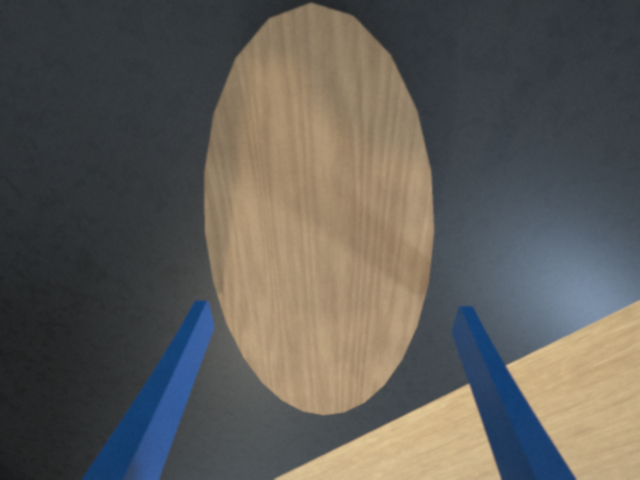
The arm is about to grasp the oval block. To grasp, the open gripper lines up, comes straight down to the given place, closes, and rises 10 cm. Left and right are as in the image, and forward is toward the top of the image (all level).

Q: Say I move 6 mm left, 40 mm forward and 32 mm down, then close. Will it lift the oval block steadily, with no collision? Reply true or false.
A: true

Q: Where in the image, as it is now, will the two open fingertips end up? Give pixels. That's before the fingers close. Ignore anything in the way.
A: (204, 185) and (438, 187)

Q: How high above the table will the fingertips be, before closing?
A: 14 mm

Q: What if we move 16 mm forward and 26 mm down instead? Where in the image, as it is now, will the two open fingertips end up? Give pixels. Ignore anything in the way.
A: (222, 242) and (445, 245)

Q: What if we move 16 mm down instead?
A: (222, 285) and (444, 290)

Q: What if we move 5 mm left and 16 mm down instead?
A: (210, 285) and (432, 290)

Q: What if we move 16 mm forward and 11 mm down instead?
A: (213, 262) and (455, 266)

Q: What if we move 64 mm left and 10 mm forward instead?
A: (43, 290) and (289, 295)

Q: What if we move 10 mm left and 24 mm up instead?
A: (162, 362) and (445, 370)

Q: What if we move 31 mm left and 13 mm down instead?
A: (149, 290) and (372, 294)
